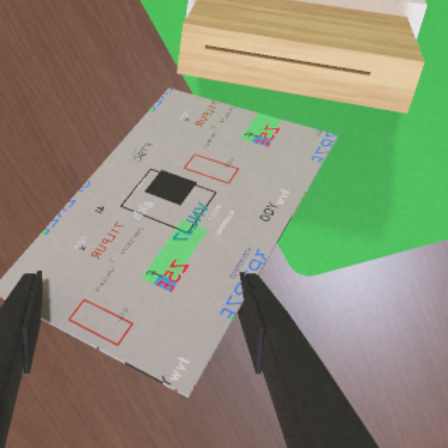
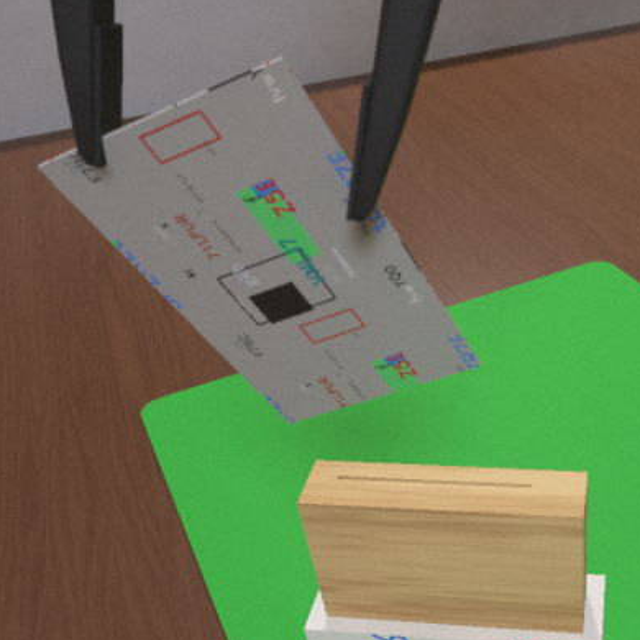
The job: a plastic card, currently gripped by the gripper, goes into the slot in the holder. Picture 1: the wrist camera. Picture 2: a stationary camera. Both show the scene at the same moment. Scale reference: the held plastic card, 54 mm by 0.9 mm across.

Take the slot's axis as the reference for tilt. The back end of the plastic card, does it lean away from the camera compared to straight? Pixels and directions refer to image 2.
No
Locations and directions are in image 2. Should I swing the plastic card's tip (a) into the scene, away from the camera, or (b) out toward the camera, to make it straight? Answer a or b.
b
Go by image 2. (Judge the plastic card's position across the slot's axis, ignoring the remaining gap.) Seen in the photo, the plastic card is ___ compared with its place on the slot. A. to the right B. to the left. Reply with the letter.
B
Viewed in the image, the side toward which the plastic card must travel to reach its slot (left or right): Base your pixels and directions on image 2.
Right
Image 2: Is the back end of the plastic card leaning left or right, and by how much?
Left, 22°
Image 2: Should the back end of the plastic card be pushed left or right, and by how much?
Right, 22°
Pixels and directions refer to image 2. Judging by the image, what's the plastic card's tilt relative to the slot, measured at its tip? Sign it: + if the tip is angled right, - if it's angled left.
22°
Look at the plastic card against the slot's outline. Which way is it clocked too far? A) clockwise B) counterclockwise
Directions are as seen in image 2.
B
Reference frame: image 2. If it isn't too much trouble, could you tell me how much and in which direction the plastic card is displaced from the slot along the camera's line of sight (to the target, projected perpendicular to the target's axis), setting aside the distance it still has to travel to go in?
2.3 mm toward the camera
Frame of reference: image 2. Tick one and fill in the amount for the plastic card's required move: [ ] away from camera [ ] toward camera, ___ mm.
Away from camera, 2.3 mm
